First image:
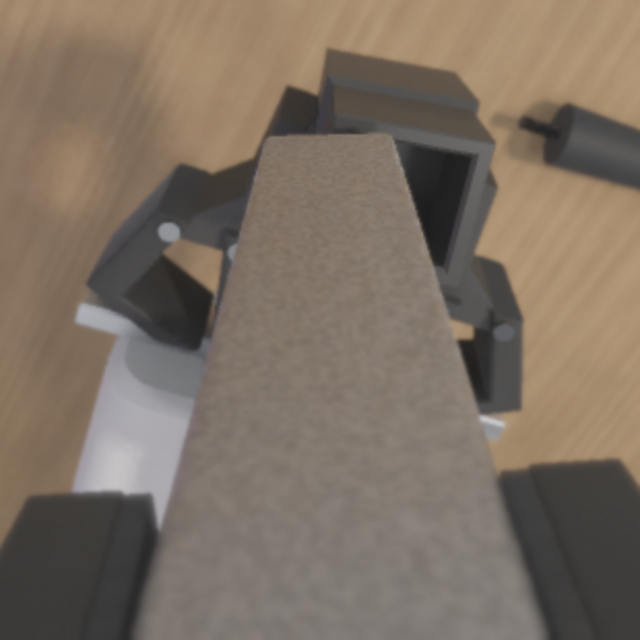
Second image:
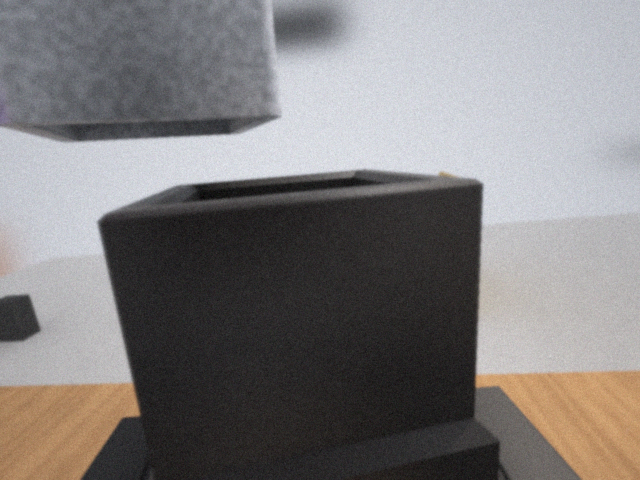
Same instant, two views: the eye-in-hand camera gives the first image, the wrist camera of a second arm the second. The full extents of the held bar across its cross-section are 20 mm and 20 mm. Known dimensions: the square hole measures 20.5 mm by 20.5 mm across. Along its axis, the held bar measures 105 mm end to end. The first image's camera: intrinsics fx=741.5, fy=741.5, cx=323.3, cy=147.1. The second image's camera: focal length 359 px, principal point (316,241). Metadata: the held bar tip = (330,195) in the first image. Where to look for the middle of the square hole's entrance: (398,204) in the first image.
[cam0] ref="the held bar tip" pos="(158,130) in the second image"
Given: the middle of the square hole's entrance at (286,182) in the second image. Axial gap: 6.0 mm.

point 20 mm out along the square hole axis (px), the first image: (411,257)
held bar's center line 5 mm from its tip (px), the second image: (149,76)
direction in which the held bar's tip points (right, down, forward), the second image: [0.07, 0.97, 0.23]
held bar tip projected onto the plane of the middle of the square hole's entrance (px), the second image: (169,191)
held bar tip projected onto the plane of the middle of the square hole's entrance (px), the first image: (329,182)

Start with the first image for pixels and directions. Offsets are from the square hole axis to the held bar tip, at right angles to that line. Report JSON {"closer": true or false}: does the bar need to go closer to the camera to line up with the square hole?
{"closer": false}

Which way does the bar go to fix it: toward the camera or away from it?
Away from the camera, 5.5 mm.

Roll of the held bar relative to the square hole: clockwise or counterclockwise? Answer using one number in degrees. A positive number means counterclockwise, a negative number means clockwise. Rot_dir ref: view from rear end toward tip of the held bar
+12
